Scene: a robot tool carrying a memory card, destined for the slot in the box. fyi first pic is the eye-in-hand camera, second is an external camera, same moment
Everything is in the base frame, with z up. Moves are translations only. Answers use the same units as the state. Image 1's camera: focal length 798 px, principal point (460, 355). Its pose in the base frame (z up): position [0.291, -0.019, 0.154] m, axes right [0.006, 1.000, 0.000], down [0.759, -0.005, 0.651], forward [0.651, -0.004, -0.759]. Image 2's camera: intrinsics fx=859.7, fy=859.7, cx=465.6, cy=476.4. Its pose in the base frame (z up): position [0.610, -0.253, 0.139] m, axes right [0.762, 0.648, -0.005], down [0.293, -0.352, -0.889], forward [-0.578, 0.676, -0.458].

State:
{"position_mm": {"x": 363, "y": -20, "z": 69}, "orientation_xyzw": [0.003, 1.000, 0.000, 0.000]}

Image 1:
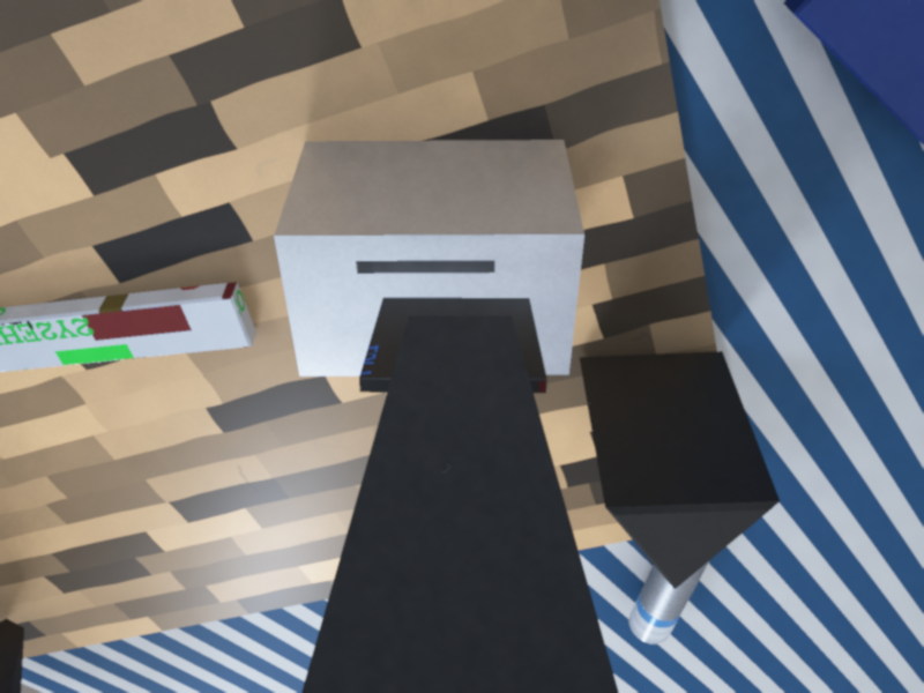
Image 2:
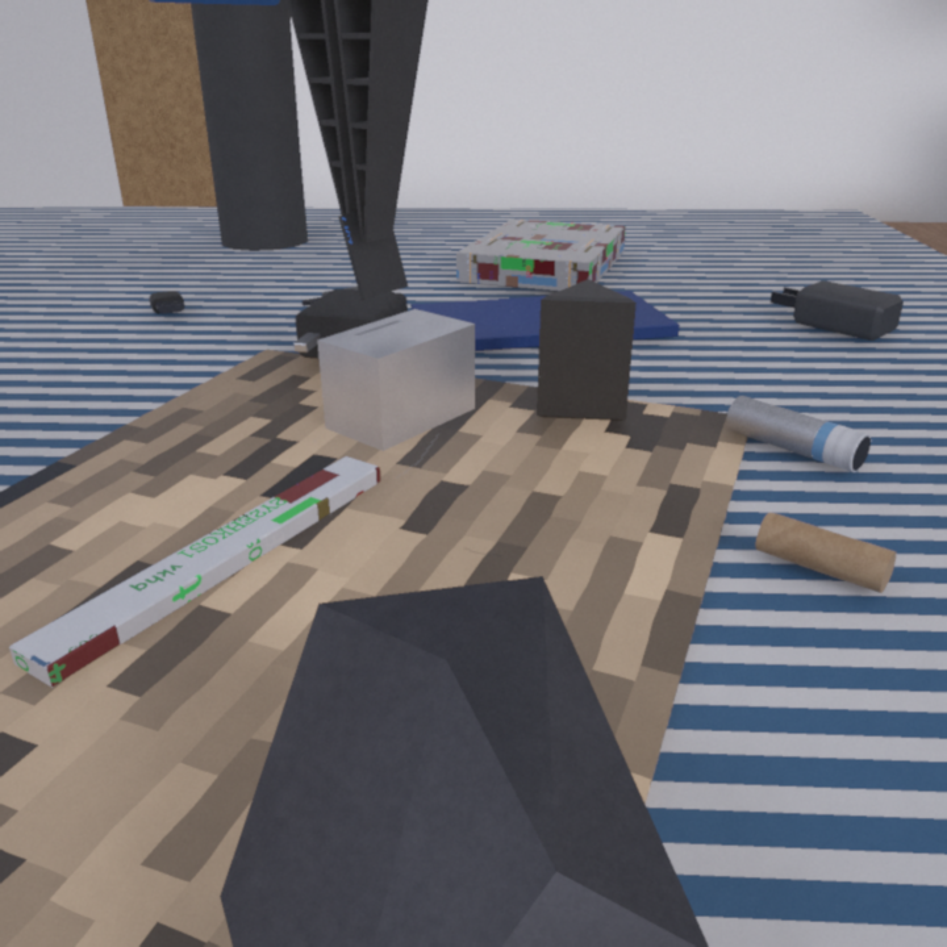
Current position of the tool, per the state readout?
{"x": 363, "y": -20, "z": 69}
